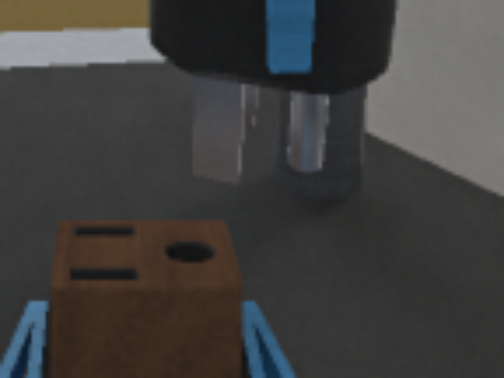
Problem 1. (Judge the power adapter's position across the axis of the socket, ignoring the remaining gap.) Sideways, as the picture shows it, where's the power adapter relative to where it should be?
Too far right
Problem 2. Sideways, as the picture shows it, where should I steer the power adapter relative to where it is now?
Further left
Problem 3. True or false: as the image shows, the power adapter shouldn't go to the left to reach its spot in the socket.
False
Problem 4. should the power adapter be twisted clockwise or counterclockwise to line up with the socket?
counterclockwise
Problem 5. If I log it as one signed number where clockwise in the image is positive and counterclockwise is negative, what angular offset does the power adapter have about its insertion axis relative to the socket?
16.7°
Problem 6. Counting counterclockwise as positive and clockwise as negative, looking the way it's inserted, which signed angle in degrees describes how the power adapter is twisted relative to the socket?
-16.7°
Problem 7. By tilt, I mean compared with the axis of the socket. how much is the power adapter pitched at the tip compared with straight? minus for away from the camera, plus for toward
-18.3°
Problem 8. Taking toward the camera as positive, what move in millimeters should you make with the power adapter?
11.8 mm
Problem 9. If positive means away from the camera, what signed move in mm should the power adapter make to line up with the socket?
-11.8 mm
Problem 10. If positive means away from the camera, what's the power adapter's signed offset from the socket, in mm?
+11.8 mm
